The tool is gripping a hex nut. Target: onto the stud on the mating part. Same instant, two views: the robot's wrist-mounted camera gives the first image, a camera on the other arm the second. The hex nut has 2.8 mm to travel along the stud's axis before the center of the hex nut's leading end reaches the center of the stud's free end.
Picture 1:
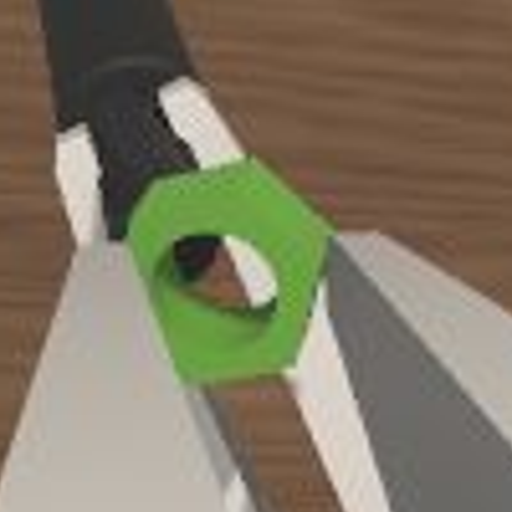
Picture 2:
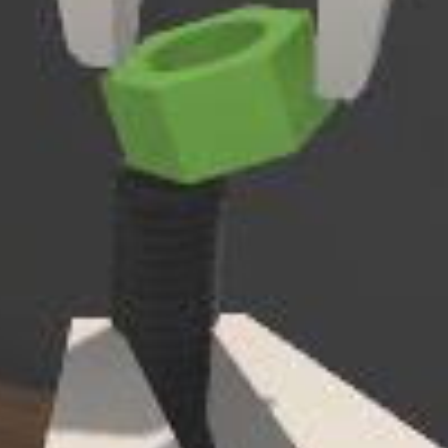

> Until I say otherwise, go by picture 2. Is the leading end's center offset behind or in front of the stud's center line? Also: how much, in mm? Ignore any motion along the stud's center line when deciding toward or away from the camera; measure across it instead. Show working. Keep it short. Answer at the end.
Picture 2: leading end at (234, 138), stud at (169, 168)
Picture 1: leading end at (233, 251), stud at (166, 242)
Let g be the gap along the axis, d the offset away from picture 2's camera, and s the offset to the right in picture 2
s ≈ 4.3 mm
In picture 2 it looks 2.1 mm out along the axis: 0.9 g + 0.44 d - 0.01 s = 2.1
In picture 1 it looks 1.8 mm out along the axis: 0.42 g - 0.91 d + 0.01 s = 1.8
Solving: g = 2.7 mm, d = -0.7 mm
Answer: In front, 0.7 mm
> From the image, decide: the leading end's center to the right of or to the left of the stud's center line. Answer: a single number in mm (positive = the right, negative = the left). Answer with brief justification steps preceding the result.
Leading end at (234, 138), stud at (169, 168)
Gap along the axis ≈ 2.8 mm
Pushed straight on, it lands at (232, 175)
Its miss has a component of 63.0 px to the right
Scale that way ≈ 14.58 px/mm
Offset = 63.0 / 14.58 = 4.3 mm
Answer: 4.3
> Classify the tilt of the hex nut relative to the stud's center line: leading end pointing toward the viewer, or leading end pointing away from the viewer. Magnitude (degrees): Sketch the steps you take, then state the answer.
If it were straight, the hex nut would be seen about 65° from end-on
It's seen about 71° from end-on
Its tail end leans 71 - 65 = 6° away from the viewer, so its leading end points toward the viewer
Answer: Toward, 6 degrees
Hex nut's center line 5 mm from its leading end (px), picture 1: (218, 281)
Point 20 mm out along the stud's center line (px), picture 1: (201, 376)
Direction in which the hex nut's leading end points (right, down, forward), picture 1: [0.32, -0.35, 0.88]
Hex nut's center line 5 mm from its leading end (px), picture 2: (213, 70)
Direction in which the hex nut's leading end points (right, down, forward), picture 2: [0.34, 0.88, 0.32]
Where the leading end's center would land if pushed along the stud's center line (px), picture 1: (227, 235)
